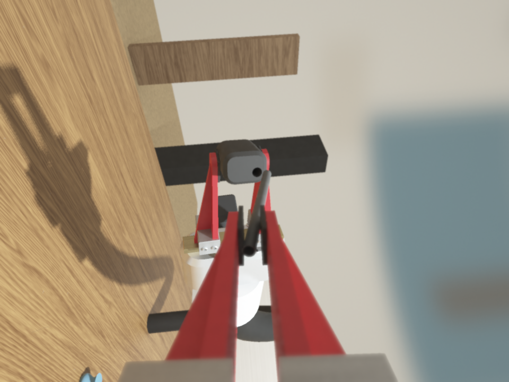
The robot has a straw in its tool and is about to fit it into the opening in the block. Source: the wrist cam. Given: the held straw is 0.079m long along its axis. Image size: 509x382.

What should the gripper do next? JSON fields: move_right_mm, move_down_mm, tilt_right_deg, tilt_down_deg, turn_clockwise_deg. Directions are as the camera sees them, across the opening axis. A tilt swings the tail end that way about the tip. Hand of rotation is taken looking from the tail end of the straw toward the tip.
{"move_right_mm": 0.0, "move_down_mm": 6.6, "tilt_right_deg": 21, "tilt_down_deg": 0, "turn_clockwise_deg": 0}
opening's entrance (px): (257, 172)
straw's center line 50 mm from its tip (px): (257, 212)
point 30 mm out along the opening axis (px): (270, 189)
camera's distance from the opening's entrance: 20.4 cm
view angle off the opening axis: 24°
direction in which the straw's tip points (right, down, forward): [0.11, -0.38, 0.92]
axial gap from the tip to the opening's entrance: 22.6 mm
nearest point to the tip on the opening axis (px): (266, 184)
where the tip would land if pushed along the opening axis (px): (257, 162)
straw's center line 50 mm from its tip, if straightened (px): (299, 211)
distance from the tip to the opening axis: 6.6 mm
